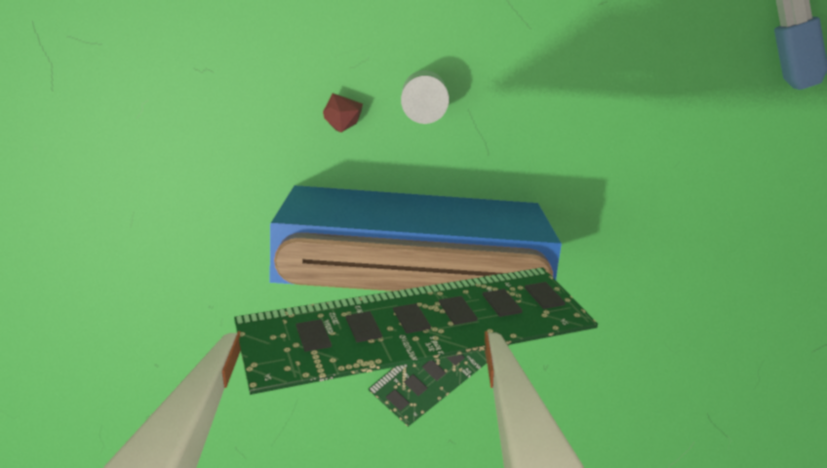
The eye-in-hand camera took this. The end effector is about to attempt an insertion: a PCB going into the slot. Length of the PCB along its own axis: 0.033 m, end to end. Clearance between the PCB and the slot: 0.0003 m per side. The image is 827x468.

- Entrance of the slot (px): [417, 269]
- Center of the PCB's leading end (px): [398, 292]
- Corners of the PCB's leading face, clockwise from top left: [242, 314], [536, 267], [535, 272], [243, 319]
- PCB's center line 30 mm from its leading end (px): [432, 349]
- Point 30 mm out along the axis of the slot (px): [417, 297]
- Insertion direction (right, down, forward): [0.00, -0.32, 0.95]
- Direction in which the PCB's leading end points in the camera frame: [-0.33, -0.44, 0.84]
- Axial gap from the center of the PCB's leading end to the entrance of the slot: 87.2 mm
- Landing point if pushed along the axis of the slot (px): [403, 209]
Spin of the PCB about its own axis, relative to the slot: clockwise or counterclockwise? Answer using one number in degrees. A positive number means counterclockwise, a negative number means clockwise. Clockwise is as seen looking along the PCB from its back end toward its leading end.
4
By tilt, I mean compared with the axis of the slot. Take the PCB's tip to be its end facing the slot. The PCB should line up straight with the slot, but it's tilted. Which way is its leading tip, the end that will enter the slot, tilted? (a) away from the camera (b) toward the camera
b
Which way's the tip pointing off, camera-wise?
Toward the camera.
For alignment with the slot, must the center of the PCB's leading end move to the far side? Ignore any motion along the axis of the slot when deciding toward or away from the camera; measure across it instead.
Yes
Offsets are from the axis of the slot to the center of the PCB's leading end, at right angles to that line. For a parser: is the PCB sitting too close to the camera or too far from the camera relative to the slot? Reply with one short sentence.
It is too close to the camera.
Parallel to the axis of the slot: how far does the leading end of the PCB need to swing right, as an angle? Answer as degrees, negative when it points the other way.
19
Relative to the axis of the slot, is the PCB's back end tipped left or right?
Right
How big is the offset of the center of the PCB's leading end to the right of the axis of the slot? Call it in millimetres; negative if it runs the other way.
-6.3
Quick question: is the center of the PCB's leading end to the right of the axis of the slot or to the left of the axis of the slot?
Left
